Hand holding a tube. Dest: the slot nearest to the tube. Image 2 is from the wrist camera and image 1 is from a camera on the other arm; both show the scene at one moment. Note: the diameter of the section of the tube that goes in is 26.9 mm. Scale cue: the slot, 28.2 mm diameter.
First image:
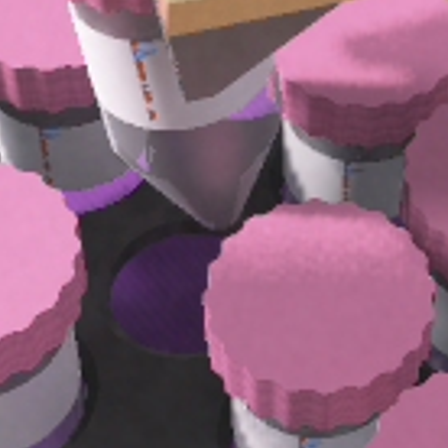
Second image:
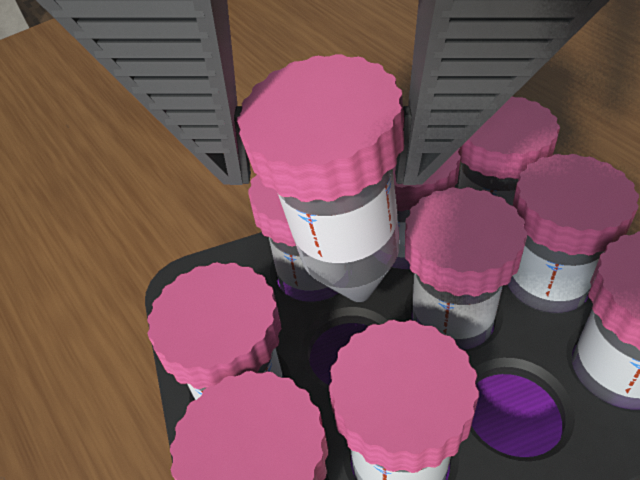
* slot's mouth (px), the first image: (188, 278)
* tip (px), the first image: (219, 213)
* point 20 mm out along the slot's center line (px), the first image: (183, 209)
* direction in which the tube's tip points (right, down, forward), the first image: [0.03, 0.71, 0.71]
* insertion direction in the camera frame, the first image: [-0.10, 0.67, 0.73]
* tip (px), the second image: (359, 292)
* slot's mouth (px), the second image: (350, 347)
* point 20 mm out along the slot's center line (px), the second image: (347, 311)
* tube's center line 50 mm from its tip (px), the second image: (334, 180)
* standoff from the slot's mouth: 22.1 mm
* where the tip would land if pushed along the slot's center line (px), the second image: (362, 333)
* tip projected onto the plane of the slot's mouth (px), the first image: (223, 288)

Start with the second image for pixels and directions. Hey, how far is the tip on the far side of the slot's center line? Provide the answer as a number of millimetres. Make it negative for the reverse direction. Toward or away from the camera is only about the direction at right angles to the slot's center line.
5.1

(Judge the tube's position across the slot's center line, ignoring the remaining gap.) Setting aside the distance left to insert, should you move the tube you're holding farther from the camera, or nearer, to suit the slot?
Nearer

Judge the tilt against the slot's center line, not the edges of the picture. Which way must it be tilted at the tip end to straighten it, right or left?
left

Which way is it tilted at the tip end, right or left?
right

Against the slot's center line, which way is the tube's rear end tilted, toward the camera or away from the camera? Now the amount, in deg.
toward, 6 degrees

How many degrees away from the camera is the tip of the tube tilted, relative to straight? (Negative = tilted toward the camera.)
6°

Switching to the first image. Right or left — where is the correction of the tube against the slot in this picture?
Left

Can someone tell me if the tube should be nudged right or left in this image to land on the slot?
It should be nudged left.
